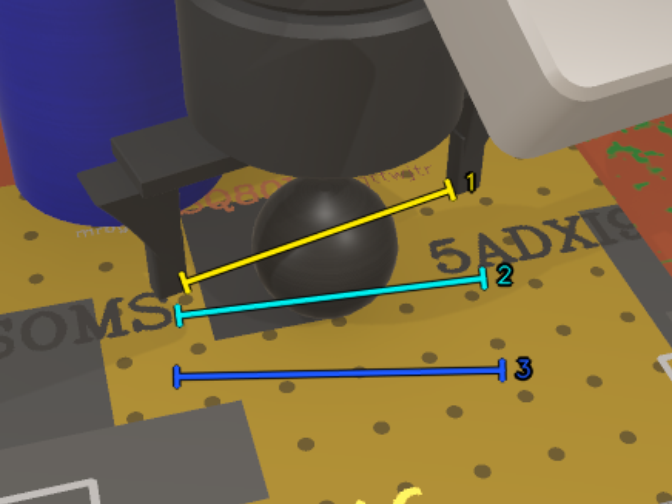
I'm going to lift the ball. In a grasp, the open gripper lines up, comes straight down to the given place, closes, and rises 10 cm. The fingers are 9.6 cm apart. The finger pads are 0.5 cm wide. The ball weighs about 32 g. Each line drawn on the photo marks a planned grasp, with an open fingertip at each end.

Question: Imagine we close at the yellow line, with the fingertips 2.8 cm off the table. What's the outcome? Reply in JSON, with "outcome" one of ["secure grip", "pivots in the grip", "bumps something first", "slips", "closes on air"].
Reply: {"outcome": "secure grip"}
